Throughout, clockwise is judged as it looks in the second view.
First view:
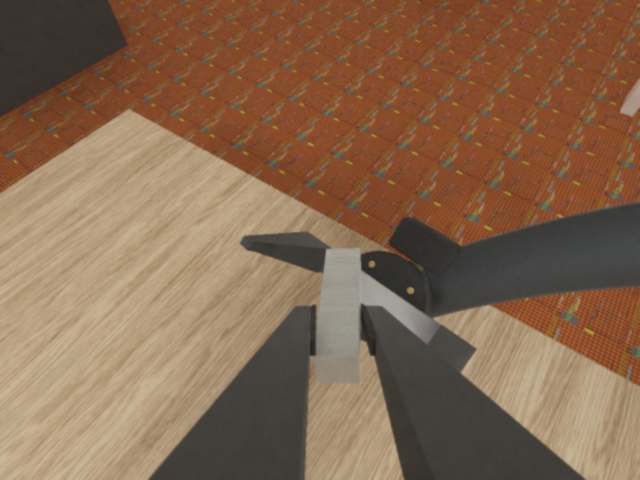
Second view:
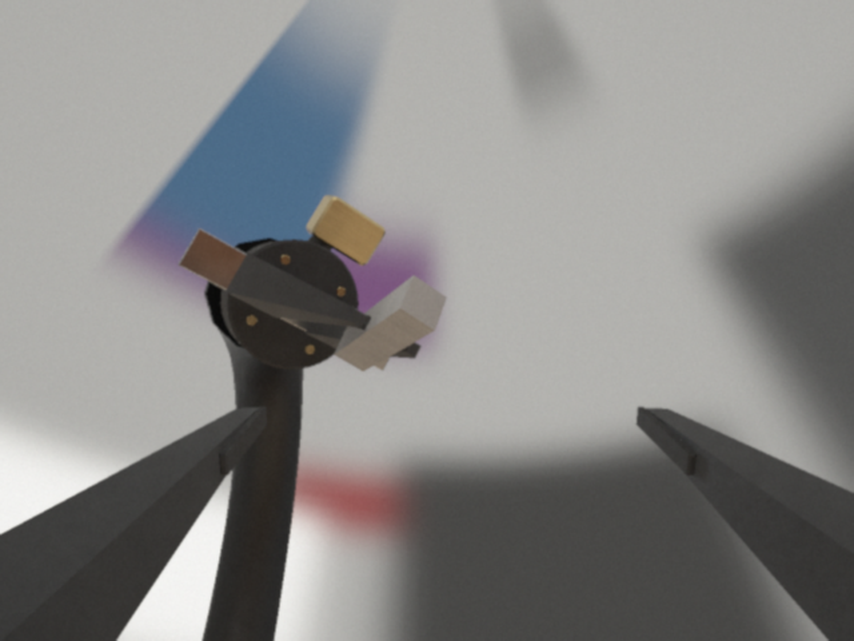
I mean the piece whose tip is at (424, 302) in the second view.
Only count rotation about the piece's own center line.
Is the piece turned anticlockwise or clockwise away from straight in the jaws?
Clockwise

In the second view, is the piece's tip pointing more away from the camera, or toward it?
Toward

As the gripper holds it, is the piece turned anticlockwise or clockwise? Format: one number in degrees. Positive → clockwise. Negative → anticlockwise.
6
